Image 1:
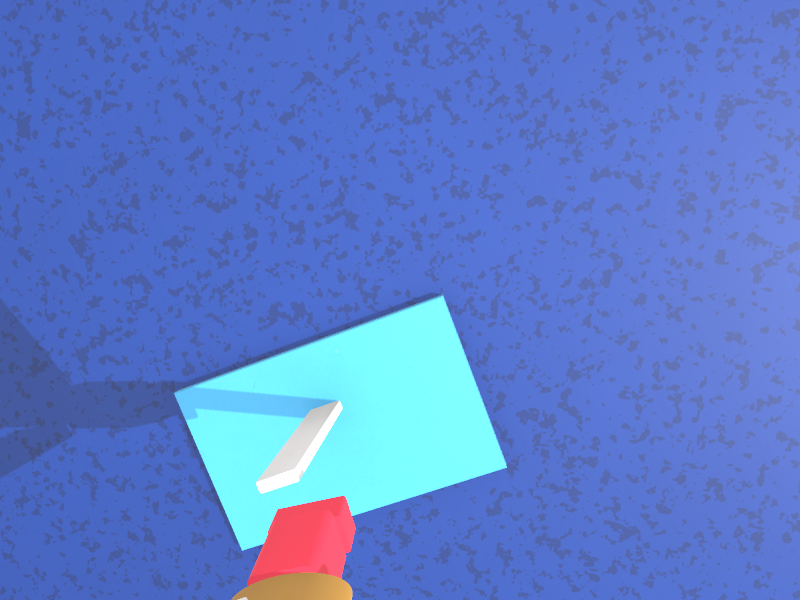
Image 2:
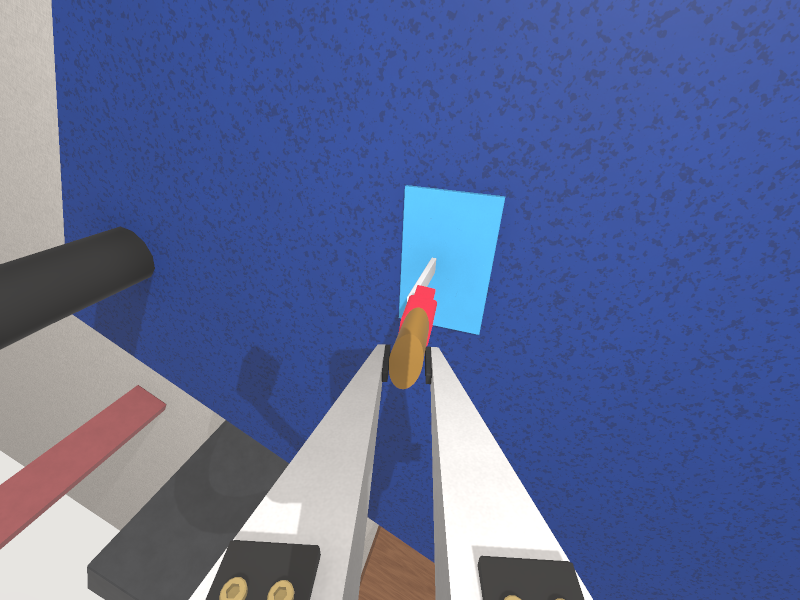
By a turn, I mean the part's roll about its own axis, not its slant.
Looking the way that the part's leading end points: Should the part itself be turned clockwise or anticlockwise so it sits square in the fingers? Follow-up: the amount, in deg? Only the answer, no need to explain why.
7° anticlockwise
